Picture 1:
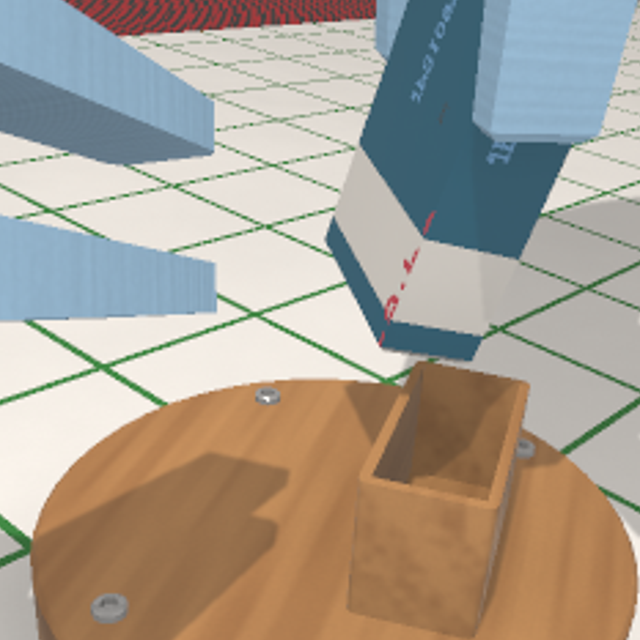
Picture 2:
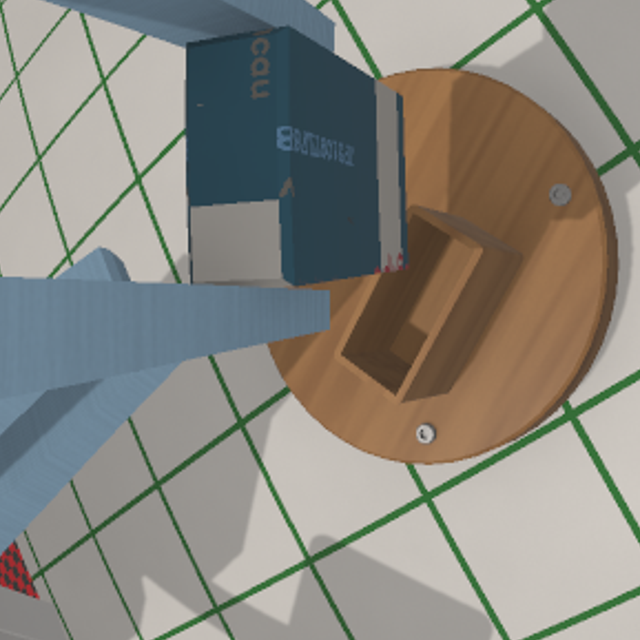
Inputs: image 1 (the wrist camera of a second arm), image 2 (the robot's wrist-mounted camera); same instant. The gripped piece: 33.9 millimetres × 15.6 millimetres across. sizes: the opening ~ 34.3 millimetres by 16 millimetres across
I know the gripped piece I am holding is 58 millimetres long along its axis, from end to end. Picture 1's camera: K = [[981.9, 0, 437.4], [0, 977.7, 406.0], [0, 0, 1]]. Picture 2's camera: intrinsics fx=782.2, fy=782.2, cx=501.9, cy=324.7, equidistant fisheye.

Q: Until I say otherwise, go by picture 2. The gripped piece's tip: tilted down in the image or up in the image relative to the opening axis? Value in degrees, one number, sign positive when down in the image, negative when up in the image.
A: -3
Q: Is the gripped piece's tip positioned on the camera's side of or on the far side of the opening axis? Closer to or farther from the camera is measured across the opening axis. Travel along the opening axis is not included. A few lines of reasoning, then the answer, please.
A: Picture 2: tip at (369, 184), opening at (404, 304)
Picture 1: tip at (391, 303), opening at (452, 426)
Let g be the gap along the axis, d the offset away from picture 2's camera, and s the offset downward in picture 2
s ≈ -22.9 mm
In picture 2 it looks 7.6 mm out along the axis: 0.49 g + 0.86 d + 0.13 s = 7.6
In picture 1 it looks 18.3 mm out along the axis: 0.86 g - 0.14 d - 0.5 s = 18.3
Solving: g = 9.1 mm, d = 7.1 mm
Final answer: far side
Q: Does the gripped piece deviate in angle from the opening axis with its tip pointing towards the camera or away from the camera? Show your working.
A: Tip at (369, 184)
50 mm back along its center line: (257, 163)
If it were straight, that would be at (192, 138)
The difference has a component of 61.6 px towards the camera
At about 5.04 px/mm, that's 61.6 / 5.04 = 12.2 mm
Its back end leans asin(12.2 / 50) = 14° that way, so its tip points away from the camera
Final answer: away
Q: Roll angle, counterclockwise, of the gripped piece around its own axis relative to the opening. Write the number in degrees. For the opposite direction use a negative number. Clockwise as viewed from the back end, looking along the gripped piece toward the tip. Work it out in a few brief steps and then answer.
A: Across its tip, its midline runs from (367, 106) to (372, 263)
Matched to the opening, that would run from (407, 115) to (332, 253)
So it's rolled about 32° counterclockwise
Final answer: 32
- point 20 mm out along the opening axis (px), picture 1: (470, 304)
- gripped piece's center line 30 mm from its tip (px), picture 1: (460, 131)
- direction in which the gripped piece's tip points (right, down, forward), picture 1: [-0.36, 0.80, 0.48]
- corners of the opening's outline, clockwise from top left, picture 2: (413, 212), (474, 251), (395, 396), (340, 354)
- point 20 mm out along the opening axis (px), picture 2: (351, 303)
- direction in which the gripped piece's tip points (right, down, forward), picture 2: [0.15, -0.11, 0.98]
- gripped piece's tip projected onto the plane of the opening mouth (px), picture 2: (392, 191)
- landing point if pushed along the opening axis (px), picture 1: (386, 353)
